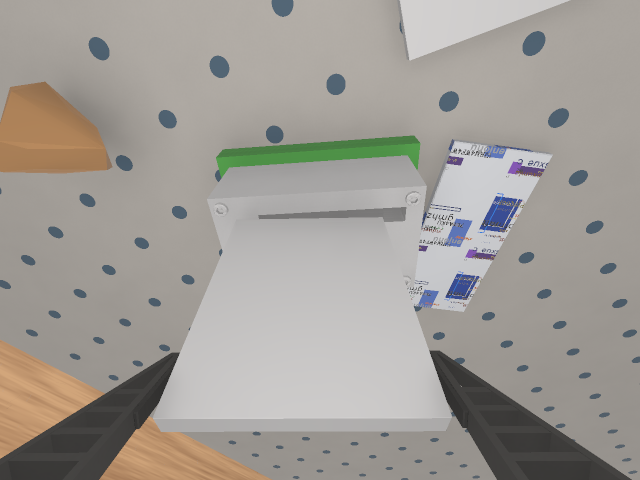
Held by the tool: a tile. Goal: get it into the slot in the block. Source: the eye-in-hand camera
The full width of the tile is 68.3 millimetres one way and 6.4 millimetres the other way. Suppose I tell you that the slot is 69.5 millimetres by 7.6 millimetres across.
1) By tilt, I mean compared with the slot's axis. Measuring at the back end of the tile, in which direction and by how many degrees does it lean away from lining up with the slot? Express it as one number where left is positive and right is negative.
-2°

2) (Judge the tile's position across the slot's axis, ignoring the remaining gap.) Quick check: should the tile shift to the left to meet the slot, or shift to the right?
It should shift to the right.

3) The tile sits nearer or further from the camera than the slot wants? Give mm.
Further, 2 mm.

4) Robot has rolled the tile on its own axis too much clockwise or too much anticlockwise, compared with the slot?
clockwise
